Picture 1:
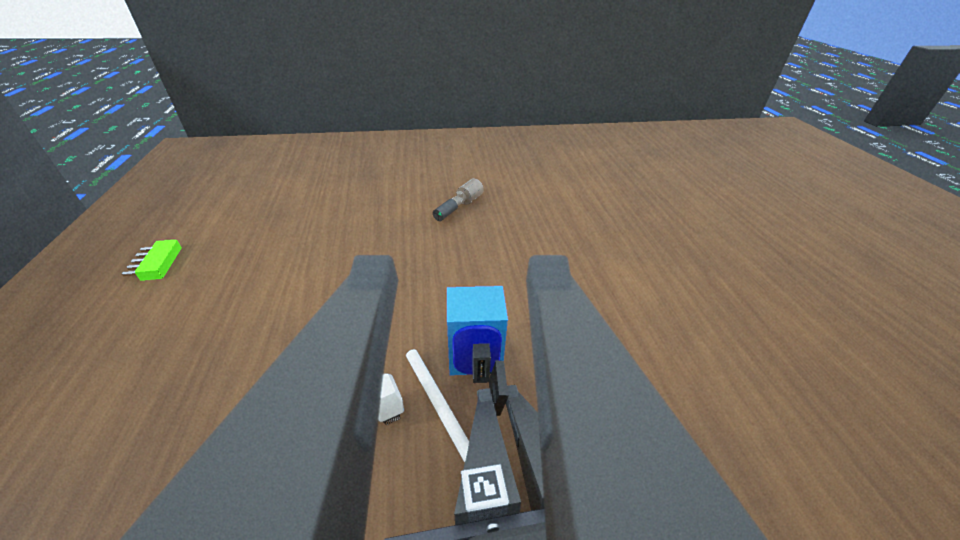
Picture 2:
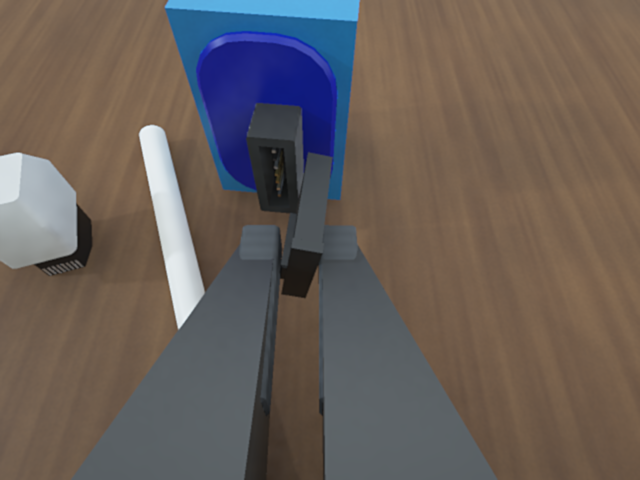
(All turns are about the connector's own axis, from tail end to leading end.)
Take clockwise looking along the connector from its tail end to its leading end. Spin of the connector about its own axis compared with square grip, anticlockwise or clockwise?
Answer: clockwise
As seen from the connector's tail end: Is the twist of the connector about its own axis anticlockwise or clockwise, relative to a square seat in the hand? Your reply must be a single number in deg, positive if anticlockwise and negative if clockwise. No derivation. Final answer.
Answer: -9
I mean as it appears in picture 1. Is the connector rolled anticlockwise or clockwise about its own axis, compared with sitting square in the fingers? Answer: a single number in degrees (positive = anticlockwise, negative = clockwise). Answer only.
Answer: -9
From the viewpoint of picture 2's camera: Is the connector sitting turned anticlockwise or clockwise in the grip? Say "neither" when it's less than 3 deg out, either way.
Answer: clockwise
